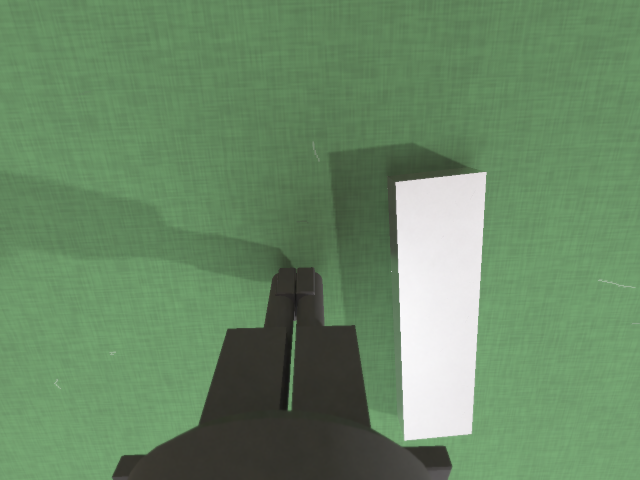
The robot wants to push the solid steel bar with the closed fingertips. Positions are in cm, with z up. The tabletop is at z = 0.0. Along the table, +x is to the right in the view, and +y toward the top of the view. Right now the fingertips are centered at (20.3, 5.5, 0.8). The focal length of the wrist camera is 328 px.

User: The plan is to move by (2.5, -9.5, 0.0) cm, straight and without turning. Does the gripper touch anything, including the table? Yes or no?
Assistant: No

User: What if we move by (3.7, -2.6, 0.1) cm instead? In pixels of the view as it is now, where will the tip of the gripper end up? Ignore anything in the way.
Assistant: (369, 326)
